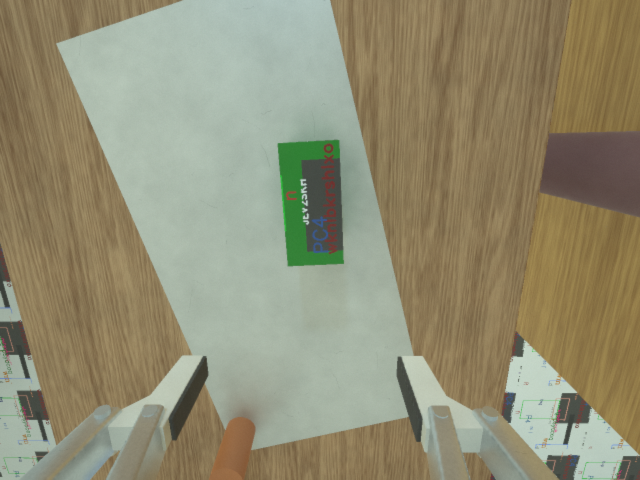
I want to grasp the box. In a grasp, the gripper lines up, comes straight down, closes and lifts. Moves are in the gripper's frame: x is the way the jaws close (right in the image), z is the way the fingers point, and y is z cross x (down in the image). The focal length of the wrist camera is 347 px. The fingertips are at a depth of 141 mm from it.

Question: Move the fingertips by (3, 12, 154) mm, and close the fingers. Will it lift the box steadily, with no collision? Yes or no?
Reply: No

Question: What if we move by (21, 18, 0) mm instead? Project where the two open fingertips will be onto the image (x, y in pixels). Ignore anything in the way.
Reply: (262, 403) and (445, 403)

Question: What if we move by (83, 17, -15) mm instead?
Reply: (419, 429) and (626, 430)
